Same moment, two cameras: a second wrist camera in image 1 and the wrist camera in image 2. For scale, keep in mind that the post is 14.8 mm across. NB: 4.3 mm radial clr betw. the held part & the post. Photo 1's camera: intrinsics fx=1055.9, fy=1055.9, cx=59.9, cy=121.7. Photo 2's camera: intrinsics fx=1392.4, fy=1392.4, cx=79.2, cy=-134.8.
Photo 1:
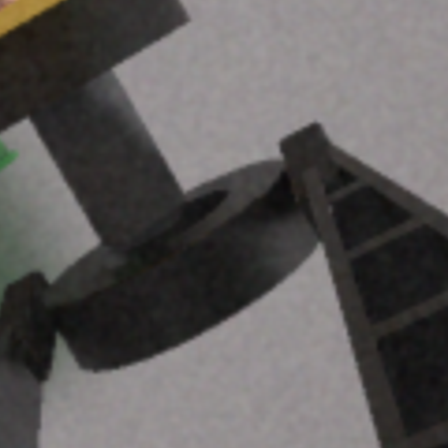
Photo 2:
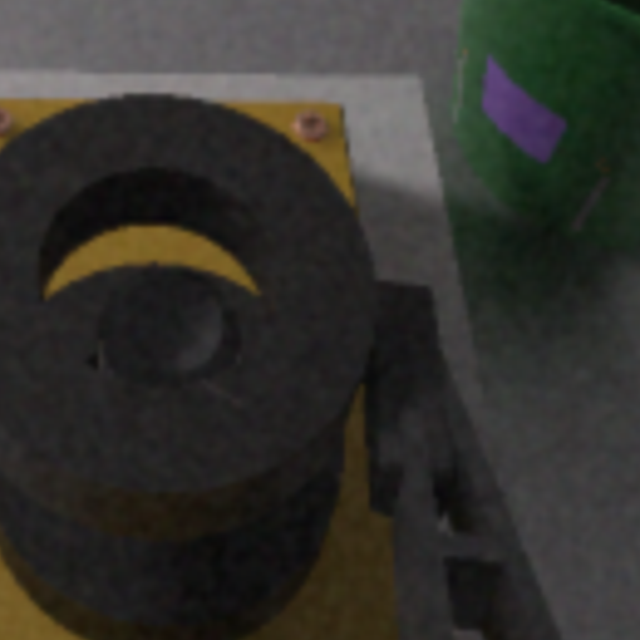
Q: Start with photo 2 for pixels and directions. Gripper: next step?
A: It's lined up and straight, so push it straight on.
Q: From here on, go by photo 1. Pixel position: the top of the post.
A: (150, 231)
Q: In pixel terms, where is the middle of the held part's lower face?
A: (160, 229)
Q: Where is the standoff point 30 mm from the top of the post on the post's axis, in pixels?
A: (248, 399)
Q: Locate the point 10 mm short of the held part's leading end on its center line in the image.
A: (194, 285)
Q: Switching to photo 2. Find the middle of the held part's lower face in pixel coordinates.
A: (153, 326)
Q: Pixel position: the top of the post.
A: (170, 321)
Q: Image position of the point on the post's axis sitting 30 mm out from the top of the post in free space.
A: (187, 155)
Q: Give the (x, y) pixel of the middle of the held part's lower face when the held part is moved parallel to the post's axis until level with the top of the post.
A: (153, 327)
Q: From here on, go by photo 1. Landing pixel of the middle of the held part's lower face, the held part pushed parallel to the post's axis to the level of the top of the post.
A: (160, 227)
